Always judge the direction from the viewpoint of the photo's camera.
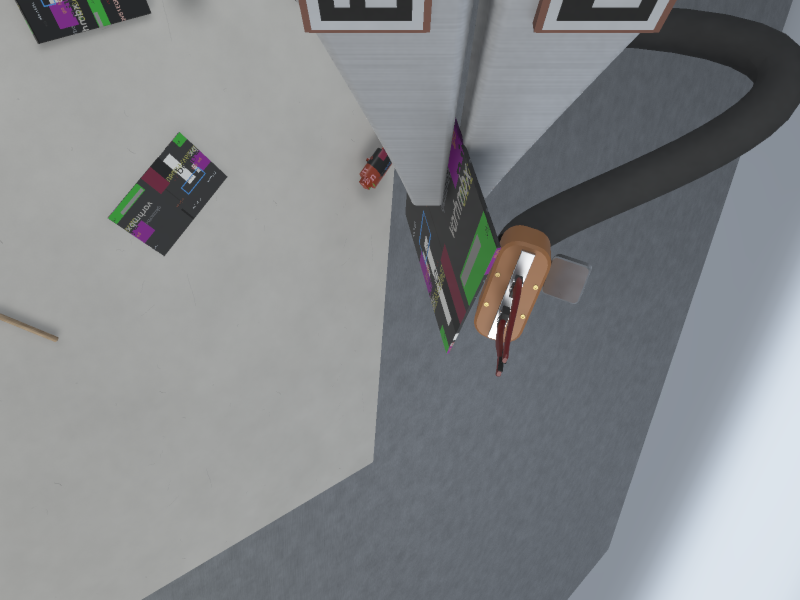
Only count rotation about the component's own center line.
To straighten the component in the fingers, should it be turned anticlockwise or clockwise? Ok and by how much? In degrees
14.6 degrees clockwise
